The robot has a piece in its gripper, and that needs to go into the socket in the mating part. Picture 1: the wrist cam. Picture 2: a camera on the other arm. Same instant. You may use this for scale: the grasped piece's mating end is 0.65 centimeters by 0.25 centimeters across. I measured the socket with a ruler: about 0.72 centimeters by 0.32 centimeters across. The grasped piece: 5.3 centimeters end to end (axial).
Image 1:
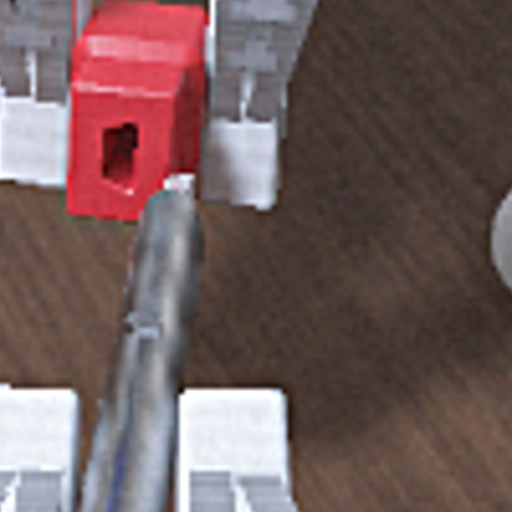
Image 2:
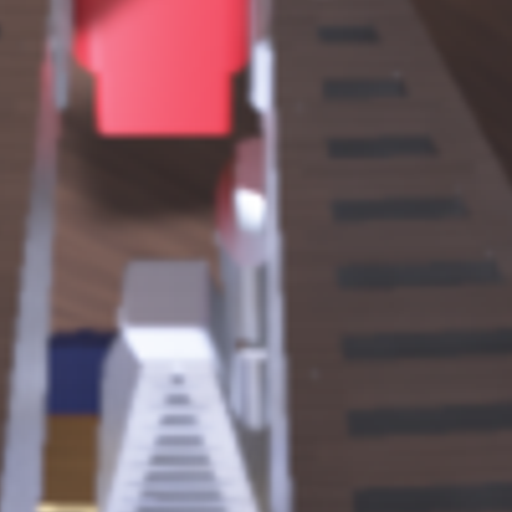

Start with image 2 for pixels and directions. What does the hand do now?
Tilt the piece's back end 9 degrees toward the camera, pivoting on its leading end. Turn it 3 degrees clockwise, as seen from its back end. Shift the piece 7.0 mm left and 1.5 mm away from the camera. Then guide it straight in.
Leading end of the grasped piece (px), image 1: (177, 200)
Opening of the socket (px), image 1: (119, 157)
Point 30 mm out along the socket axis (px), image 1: (69, 291)
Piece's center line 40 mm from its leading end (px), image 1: (128, 484)
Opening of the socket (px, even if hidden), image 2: (165, 66)
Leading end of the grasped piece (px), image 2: (251, 167)
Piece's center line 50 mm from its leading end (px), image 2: (257, 364)
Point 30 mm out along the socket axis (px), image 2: (169, 259)
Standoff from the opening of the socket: 12.4 mm
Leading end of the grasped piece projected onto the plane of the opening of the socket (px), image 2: (253, 82)
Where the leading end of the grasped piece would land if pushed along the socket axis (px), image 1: (192, 149)

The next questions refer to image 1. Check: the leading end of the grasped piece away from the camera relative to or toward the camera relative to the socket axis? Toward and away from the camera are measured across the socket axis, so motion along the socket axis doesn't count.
Toward

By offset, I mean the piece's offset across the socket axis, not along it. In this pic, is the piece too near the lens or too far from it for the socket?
Too near

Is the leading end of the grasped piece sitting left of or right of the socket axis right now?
Right

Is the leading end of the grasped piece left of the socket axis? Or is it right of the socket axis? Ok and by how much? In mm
Right, 6.5 mm
